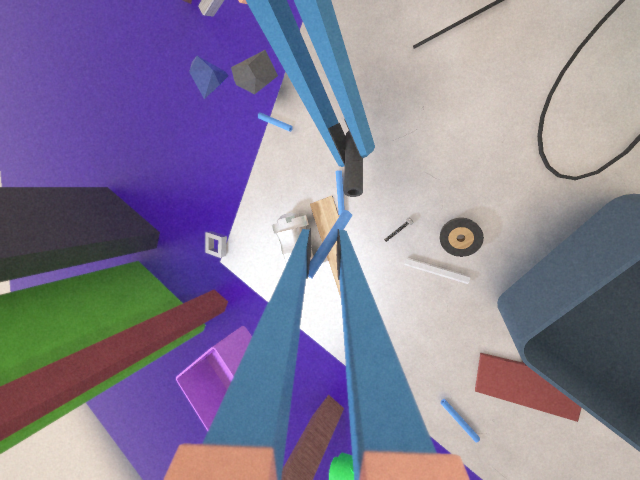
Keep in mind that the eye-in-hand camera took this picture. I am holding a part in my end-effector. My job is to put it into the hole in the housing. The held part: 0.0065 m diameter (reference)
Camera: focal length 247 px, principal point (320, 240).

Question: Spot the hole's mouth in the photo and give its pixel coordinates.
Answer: (353, 192)

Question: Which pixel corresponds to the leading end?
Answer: (347, 213)

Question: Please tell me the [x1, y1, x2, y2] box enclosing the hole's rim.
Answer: [347, 189, 359, 195]

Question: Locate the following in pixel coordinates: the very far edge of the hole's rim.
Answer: (353, 195)

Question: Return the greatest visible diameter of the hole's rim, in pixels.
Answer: 12 px

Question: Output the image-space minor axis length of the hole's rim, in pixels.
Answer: 6 px

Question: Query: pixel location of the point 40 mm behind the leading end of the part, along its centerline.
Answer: (312, 267)

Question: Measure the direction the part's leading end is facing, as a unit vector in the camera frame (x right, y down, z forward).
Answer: [0.53, -0.80, 0.28]

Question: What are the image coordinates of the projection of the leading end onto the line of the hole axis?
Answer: (352, 214)

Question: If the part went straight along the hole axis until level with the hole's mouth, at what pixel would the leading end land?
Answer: (348, 190)

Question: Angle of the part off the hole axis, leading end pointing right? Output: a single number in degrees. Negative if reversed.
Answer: 28

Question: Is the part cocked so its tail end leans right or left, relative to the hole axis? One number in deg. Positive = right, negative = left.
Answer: -28

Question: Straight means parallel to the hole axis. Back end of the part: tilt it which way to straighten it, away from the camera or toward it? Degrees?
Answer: Away from the camera, 4°

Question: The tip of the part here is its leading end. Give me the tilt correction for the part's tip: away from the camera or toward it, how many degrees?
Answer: Toward the camera, 4°

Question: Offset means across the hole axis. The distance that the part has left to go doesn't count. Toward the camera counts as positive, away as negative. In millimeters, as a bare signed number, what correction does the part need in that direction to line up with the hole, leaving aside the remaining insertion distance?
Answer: -2.0
